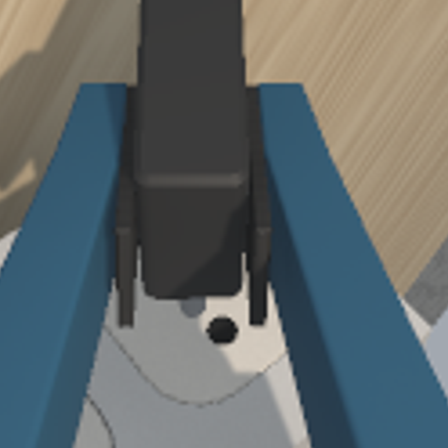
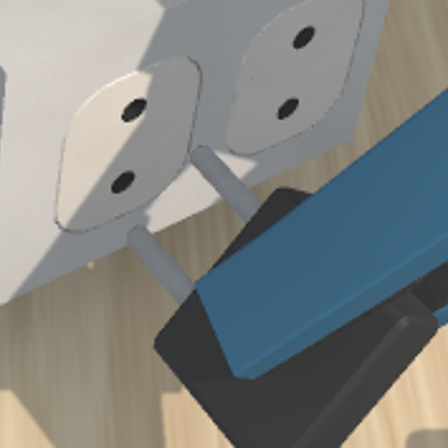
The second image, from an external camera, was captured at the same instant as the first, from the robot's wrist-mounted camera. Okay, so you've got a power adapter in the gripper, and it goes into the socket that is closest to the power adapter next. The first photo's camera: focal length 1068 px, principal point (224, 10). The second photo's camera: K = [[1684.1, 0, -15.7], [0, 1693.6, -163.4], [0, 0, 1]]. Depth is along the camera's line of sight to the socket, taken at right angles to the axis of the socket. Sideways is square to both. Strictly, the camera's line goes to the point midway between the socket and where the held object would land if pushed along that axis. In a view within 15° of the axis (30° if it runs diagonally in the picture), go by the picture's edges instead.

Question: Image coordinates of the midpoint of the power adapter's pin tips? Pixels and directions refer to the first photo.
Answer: (193, 255)
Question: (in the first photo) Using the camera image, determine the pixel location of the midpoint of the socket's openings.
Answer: (188, 291)
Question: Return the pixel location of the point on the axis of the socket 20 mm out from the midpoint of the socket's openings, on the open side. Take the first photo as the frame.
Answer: (191, 233)
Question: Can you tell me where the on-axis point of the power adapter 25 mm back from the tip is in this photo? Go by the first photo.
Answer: (192, 171)
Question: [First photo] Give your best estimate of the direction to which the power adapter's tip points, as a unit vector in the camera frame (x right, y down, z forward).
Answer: [-0.02, 0.68, 0.74]
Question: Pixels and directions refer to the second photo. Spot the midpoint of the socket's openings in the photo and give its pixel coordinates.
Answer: (128, 146)
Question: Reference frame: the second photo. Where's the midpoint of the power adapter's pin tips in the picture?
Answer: (165, 192)
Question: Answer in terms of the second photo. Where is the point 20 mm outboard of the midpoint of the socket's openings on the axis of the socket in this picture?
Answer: (194, 220)
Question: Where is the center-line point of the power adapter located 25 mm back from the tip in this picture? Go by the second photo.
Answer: (255, 293)
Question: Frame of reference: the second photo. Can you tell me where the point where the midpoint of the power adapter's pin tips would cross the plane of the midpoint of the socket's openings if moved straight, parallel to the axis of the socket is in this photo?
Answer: (126, 147)
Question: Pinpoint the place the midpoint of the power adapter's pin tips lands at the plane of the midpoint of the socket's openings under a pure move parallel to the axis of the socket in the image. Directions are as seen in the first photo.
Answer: (191, 289)
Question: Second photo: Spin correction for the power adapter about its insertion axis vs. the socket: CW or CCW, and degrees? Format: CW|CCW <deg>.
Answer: CCW 38.4
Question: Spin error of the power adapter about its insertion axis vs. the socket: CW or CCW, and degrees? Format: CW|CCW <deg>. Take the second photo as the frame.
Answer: CW 38.4
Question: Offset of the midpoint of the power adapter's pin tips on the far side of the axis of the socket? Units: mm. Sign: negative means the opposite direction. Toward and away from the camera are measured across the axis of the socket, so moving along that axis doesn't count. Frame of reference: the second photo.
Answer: -0.3
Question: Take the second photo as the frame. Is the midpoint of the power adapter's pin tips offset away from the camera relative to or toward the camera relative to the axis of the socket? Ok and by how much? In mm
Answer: 0.3 mm toward
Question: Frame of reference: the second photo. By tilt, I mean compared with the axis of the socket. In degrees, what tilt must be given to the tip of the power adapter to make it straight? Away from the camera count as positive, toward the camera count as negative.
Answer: +2.0°
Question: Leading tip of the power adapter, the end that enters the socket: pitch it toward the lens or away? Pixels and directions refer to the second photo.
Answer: Away
